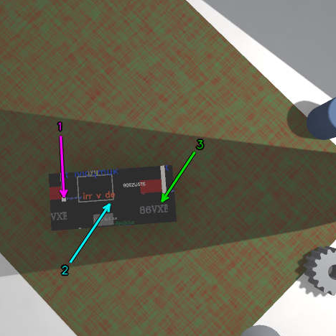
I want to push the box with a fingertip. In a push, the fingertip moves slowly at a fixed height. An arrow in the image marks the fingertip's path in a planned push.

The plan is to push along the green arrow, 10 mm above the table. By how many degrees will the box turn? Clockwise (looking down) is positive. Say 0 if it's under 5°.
18
